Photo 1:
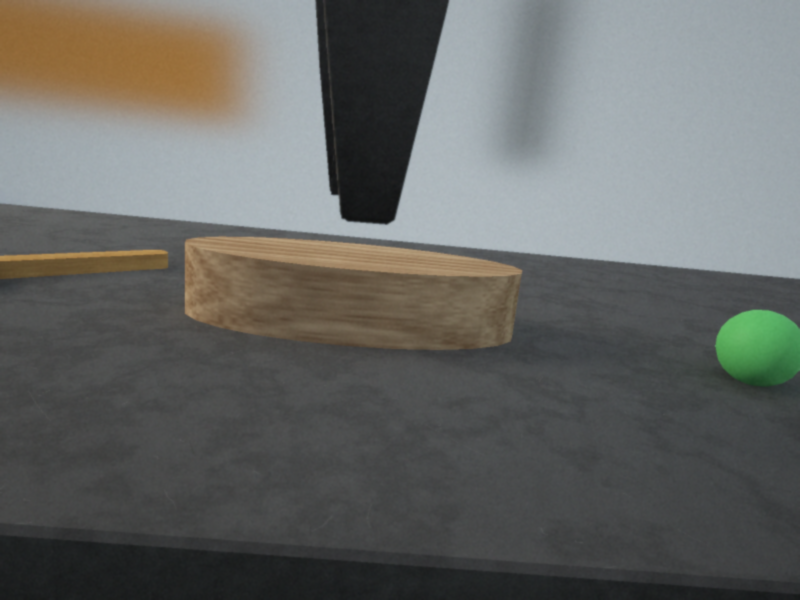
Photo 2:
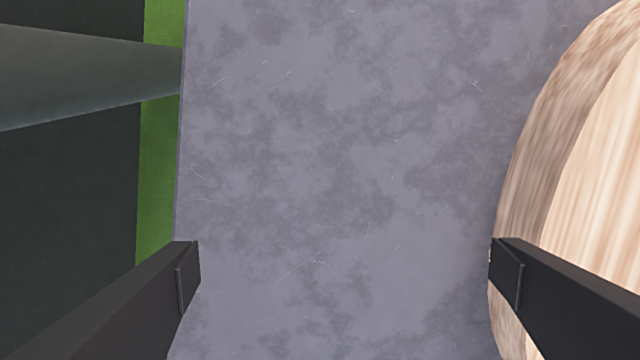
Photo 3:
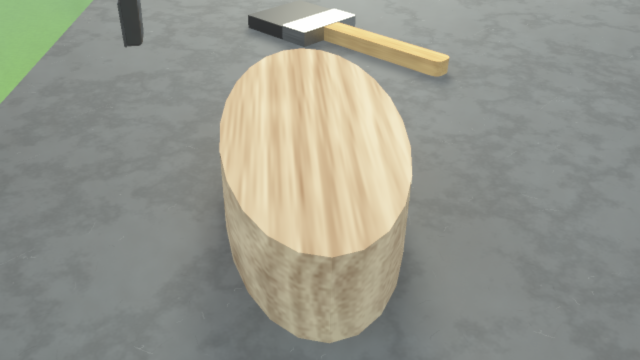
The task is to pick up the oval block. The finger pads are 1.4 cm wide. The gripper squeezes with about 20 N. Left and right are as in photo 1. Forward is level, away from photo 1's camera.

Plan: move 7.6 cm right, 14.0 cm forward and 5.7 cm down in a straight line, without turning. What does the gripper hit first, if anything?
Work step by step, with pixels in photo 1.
Path of the gripper's tip: (353, 205) to (483, 289)
Height above the table: 8.3 cm to 2.7 cm
After 12.1 cm, a finger hits the oval block at (431, 258).
Answer: The oval block
